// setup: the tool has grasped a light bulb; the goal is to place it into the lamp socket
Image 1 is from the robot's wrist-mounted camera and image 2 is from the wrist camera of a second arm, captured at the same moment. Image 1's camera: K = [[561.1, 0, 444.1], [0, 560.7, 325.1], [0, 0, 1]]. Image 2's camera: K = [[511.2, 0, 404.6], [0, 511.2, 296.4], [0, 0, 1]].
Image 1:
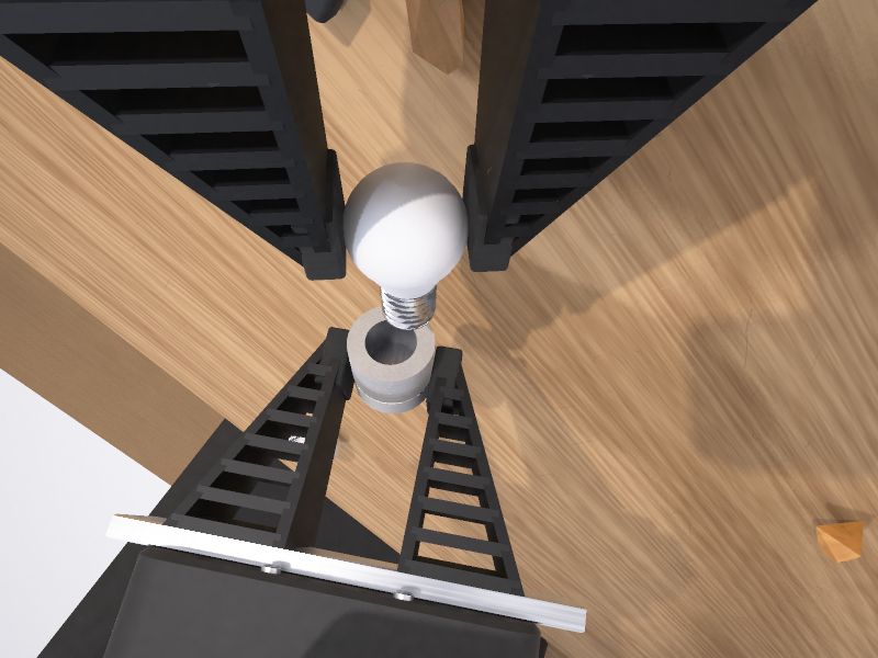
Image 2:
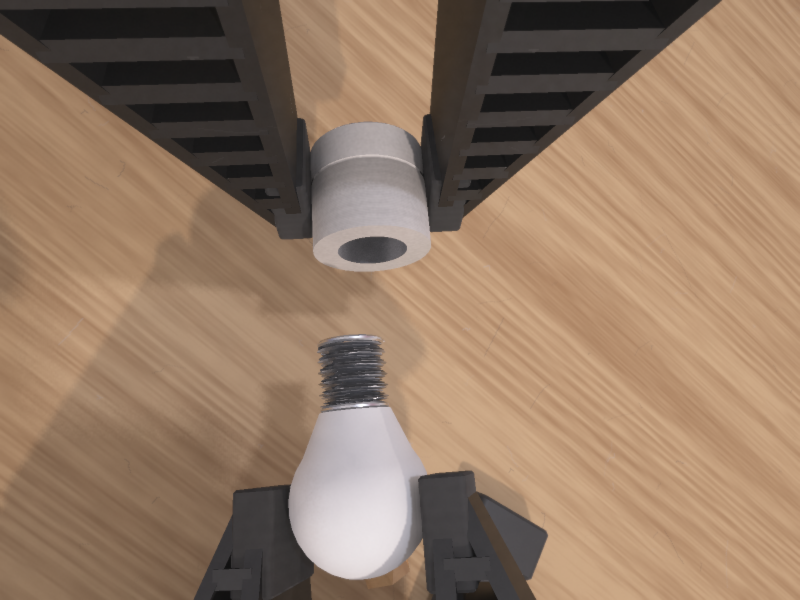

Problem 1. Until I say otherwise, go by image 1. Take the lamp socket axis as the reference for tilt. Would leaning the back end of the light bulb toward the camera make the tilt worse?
No
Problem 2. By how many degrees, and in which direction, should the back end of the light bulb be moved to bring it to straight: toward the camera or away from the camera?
2°, toward the camera
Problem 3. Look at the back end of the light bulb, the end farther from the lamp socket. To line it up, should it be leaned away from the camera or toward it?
Toward it
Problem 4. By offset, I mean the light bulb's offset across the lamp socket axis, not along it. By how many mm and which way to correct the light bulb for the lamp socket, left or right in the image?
5.4 mm left
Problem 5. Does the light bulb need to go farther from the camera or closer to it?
Farther from the camera, by 1.7 mm.
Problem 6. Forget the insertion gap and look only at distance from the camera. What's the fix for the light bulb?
Move it away from the camera.
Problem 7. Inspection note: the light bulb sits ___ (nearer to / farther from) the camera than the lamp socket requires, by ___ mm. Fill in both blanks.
Nearer to, 1.7 mm
